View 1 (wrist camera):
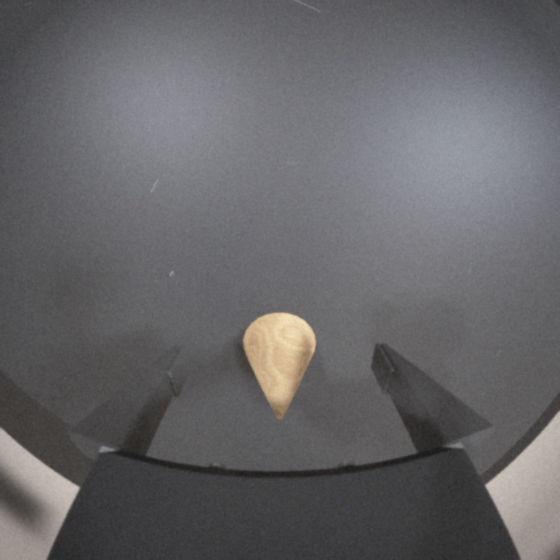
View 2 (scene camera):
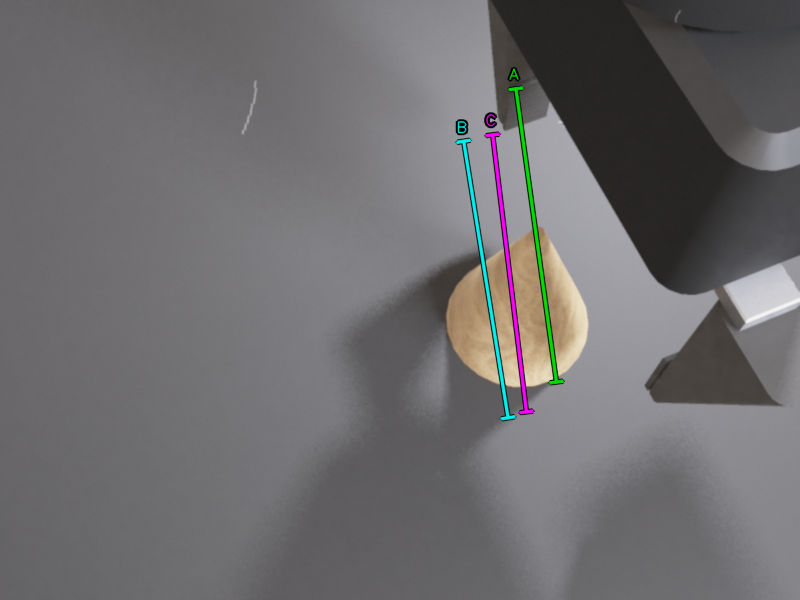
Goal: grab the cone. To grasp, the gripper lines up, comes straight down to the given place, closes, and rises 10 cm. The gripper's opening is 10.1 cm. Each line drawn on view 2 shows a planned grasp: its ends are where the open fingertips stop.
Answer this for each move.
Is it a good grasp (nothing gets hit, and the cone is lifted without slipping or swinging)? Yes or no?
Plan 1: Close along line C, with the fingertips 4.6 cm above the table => Yes
